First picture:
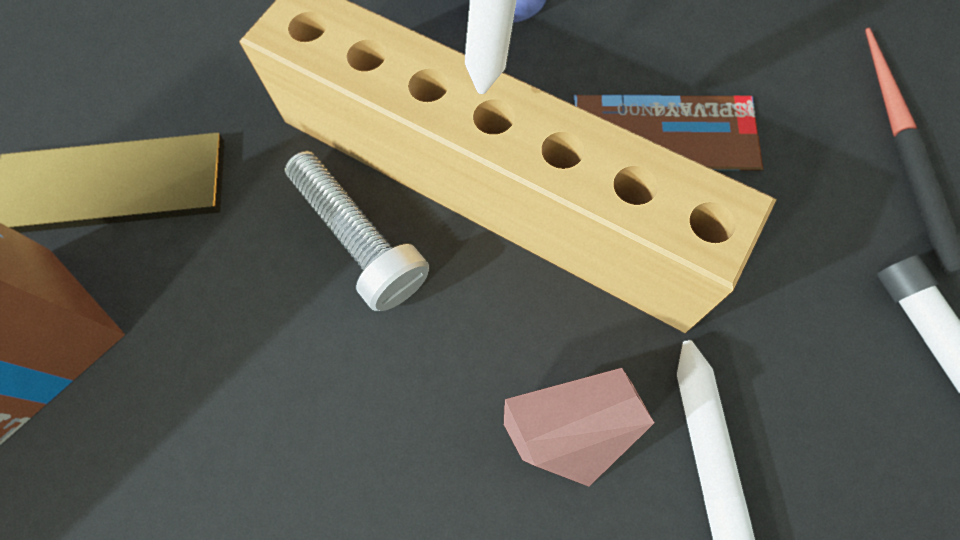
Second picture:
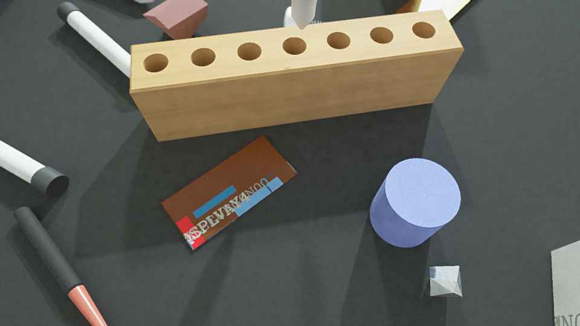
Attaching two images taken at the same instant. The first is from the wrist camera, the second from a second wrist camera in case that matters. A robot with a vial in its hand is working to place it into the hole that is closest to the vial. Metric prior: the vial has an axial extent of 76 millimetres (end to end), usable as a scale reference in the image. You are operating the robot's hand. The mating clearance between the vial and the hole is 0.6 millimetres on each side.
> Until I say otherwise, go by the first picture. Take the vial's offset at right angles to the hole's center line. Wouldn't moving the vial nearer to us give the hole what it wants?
Yes
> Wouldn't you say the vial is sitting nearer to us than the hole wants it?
No
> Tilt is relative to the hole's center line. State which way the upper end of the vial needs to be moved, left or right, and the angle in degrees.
Left, 7 degrees
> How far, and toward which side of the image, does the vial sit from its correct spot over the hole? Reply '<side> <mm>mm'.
left 2.6mm
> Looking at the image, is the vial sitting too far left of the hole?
Yes
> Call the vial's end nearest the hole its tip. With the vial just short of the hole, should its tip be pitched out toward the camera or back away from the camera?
Back away from the camera
